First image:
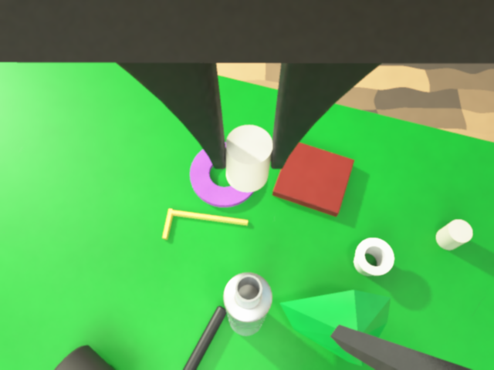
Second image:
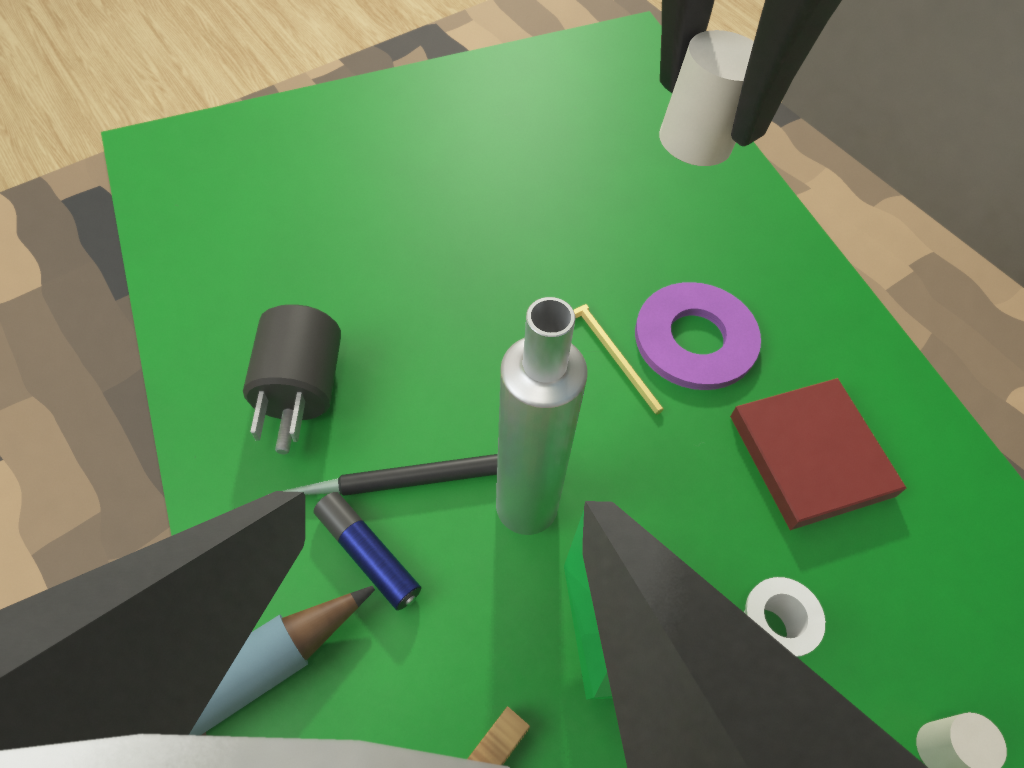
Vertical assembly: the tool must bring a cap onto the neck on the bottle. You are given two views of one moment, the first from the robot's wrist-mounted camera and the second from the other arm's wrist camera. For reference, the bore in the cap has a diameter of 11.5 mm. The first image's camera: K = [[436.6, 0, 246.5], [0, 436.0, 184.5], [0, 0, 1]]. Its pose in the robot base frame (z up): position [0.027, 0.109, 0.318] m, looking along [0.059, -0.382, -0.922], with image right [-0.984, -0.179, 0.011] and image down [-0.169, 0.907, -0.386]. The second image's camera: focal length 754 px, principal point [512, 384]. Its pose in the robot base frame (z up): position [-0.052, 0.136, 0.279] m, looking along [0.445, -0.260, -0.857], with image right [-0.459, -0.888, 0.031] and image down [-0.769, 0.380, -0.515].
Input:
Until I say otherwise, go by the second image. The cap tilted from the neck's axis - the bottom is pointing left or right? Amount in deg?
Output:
4° left
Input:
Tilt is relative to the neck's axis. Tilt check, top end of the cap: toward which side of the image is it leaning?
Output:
Right
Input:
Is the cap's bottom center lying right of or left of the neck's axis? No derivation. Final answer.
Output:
Right
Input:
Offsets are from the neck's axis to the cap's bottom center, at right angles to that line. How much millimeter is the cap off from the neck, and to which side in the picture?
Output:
21.6 mm to the right
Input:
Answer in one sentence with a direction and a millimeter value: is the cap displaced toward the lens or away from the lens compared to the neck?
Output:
It is displaced 28.4 mm away from the lens.
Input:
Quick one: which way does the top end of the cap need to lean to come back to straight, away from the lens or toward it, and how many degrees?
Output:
Toward the lens, 3°
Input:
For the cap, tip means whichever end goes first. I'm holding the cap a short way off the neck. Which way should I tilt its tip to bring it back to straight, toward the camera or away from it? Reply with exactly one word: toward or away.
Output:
away
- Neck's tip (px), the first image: [248, 288]
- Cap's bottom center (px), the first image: [247, 173]
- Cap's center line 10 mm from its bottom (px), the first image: [248, 159]
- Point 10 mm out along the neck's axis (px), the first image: [249, 283]
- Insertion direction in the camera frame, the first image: [-0.01, 0.39, 0.92]
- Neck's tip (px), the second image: [550, 316]
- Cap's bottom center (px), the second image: [695, 141]
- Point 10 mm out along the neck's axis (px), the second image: [554, 287]
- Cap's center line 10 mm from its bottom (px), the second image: [711, 99]
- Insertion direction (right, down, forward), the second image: [-0.03, 0.51, 0.86]
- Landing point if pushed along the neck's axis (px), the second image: [665, 241]
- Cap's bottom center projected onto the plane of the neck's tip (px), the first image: [246, 202]
